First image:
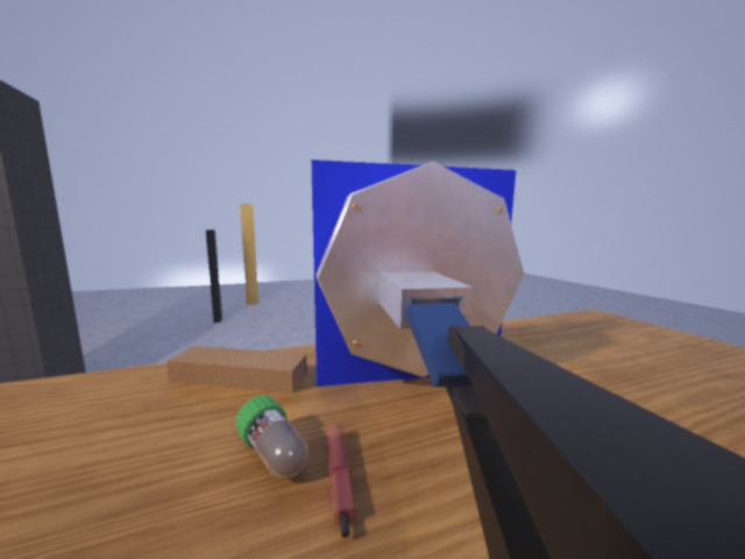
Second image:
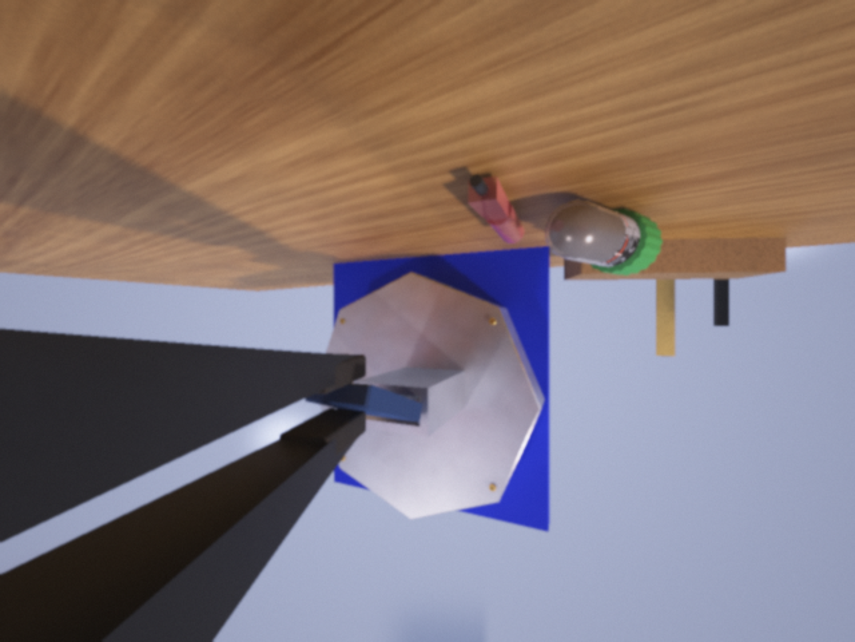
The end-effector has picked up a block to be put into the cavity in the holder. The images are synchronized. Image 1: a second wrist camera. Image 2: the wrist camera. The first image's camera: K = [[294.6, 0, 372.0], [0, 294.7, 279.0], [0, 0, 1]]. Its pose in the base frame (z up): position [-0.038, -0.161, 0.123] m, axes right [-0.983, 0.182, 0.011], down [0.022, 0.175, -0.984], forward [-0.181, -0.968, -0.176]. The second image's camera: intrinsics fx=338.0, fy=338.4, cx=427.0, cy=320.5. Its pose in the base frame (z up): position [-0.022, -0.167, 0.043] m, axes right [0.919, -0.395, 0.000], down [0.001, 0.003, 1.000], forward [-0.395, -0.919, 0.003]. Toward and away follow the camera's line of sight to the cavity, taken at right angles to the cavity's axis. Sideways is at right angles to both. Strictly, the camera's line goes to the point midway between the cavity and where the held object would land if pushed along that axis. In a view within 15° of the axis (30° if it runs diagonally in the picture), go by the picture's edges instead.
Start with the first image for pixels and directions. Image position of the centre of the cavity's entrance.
(436, 307)

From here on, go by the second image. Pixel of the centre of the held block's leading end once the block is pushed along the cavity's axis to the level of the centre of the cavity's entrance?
(397, 409)

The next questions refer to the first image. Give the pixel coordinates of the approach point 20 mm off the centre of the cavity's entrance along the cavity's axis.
(454, 320)

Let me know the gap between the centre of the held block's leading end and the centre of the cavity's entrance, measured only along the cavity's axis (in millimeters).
1.4 mm

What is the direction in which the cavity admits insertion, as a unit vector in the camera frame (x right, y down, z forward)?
[-0.18, -0.18, 0.97]

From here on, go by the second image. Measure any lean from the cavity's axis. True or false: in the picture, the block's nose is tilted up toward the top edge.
False

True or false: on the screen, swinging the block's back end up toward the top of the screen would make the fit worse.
True

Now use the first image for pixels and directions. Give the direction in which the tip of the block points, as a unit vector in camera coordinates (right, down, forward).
[-0.15, -0.51, 0.84]

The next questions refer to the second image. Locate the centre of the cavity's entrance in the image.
(389, 408)

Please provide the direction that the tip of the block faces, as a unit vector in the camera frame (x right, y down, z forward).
[0.36, 0.35, 0.87]

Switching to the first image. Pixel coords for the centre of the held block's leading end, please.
(430, 308)

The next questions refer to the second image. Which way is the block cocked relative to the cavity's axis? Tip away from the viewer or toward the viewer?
away

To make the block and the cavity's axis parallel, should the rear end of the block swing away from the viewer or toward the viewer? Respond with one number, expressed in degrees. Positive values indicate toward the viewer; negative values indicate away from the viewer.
-11.0

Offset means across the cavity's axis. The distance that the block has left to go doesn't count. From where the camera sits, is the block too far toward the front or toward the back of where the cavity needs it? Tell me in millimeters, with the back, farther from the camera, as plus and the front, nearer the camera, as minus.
-3.7 mm

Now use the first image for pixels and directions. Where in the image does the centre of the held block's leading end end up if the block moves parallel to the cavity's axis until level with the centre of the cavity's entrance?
(429, 308)

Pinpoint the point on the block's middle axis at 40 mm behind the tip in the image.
(462, 370)

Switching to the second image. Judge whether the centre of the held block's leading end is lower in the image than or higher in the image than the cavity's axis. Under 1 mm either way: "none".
lower

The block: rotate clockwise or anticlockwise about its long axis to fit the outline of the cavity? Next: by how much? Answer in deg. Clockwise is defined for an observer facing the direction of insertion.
0.0°

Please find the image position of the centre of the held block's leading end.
(396, 410)

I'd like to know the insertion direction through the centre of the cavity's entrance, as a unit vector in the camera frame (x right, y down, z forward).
[0.39, 0.00, 0.92]

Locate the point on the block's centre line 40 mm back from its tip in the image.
(344, 395)

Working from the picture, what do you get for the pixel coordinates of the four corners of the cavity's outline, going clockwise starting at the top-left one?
(364, 395), (415, 400), (415, 421), (364, 414)

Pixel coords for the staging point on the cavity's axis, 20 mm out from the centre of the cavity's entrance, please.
(363, 420)

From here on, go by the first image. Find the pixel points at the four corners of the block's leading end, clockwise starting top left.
(408, 304), (452, 303), (450, 312), (407, 314)

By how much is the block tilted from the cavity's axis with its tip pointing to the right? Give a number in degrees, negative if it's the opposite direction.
1.1

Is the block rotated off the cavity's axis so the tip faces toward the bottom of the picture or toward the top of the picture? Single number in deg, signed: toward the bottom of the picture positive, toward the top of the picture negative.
-20.8

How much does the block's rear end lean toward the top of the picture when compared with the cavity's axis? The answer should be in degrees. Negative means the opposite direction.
-20.8
